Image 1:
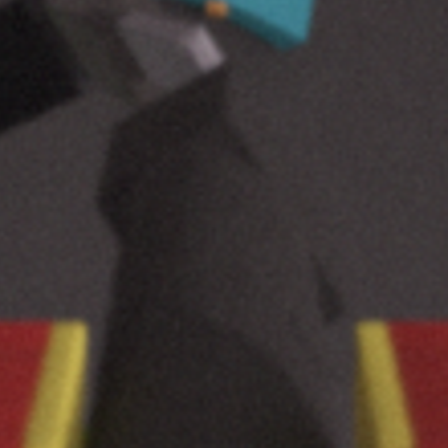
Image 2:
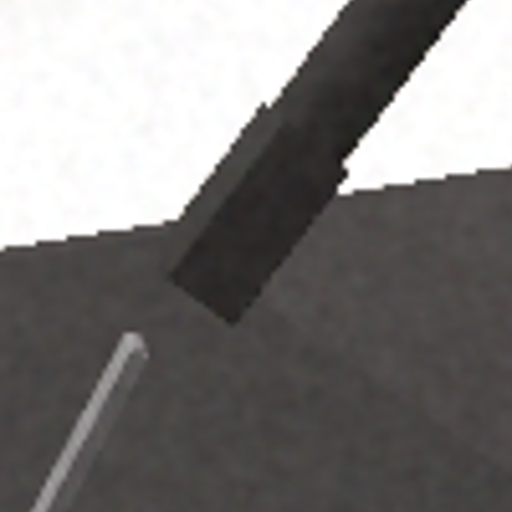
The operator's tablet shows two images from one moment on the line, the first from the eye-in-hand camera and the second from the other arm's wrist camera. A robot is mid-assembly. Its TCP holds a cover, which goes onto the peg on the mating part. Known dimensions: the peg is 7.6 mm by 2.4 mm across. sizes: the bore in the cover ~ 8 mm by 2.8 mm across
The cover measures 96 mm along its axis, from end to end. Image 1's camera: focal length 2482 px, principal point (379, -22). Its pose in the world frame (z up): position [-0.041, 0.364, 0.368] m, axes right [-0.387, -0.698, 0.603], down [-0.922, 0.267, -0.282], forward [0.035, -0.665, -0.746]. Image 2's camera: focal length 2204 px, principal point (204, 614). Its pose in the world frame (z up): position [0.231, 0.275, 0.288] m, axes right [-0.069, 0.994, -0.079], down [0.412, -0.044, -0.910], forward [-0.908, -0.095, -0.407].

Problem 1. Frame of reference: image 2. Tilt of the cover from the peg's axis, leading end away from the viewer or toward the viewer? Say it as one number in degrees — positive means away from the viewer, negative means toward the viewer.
-5
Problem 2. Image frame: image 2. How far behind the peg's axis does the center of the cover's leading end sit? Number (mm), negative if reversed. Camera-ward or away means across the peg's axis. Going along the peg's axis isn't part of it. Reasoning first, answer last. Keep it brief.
Leading end at (191, 289), peg at (139, 340)
Gap along the axis ≈ 7.6 mm
Pushed straight on, it lands at (164, 340)
Its miss has a component of 11.9 px away from the viewer
Scale that way ≈ 1.58 px/mm
Offset = 11.9 / 1.58 = 7.5 mm
Answer: 7.5
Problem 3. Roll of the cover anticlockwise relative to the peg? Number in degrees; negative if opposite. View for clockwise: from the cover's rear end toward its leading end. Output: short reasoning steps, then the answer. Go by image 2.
Across its leading end, its midline runs from (157, 264) to (224, 314)
Matched to the peg, that would run from (157, 264) to (224, 314)
So it's rolled about 0°
Answer: 0
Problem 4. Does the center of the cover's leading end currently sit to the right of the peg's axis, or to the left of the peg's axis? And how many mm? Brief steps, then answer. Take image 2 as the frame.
Leading end at (191, 289), peg at (139, 340)
Gap along the axis ≈ 7.6 mm
Pushed straight on, it lands at (164, 340)
Its miss has a component of 21.9 px to the right
Scale that way ≈ 7.83 px/mm
Offset = 21.9 / 7.83 = 2.8 mm
Answer: right, 2.8 mm
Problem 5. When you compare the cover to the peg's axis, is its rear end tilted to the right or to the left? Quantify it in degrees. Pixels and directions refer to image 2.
right, 9°
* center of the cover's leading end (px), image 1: (221, 179)
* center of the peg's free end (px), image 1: (213, 72)
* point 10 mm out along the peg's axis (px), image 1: (228, 78)
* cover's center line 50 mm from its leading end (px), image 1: (219, 364)
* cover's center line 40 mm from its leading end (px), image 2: (383, 33)
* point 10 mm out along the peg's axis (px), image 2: (175, 271)
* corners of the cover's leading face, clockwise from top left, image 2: (149, 252), (214, 300), (234, 328), (165, 278)
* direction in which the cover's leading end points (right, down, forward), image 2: [-0.60, 0.77, 0.19]
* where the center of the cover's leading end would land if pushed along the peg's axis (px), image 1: (210, 171)
